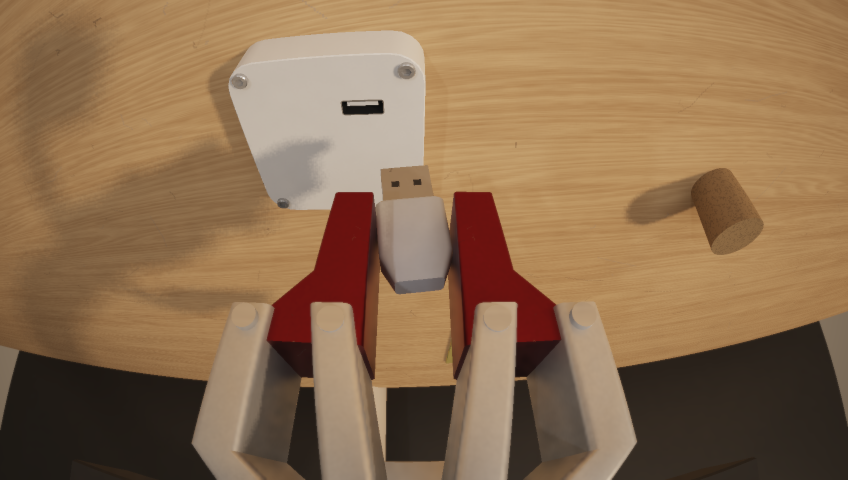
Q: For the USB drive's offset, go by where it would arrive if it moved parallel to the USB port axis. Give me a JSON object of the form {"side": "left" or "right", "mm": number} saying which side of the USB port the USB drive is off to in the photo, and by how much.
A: {"side": "right", "mm": 13.1}
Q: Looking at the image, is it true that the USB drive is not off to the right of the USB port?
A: No
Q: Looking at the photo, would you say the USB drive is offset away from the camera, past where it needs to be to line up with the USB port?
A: No
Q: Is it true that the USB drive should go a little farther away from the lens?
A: Yes
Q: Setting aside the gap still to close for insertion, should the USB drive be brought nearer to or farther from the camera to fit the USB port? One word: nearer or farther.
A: farther
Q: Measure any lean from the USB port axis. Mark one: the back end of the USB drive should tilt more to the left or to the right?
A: left
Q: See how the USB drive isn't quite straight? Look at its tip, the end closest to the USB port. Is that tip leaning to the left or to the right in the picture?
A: Left
